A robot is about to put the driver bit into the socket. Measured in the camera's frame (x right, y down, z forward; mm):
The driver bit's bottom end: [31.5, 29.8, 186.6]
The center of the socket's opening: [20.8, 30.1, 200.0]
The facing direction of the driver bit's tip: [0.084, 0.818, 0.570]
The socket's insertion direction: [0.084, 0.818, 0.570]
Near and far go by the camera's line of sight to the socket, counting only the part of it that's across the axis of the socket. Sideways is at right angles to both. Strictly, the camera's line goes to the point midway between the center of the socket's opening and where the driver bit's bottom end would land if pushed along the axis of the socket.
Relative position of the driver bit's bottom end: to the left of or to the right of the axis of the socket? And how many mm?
Right, 12.4 mm
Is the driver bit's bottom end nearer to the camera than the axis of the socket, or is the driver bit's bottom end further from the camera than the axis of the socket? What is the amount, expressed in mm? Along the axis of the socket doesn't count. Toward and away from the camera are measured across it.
Nearer, 9.6 mm
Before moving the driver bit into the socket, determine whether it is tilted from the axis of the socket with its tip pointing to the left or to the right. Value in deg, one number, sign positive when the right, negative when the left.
0
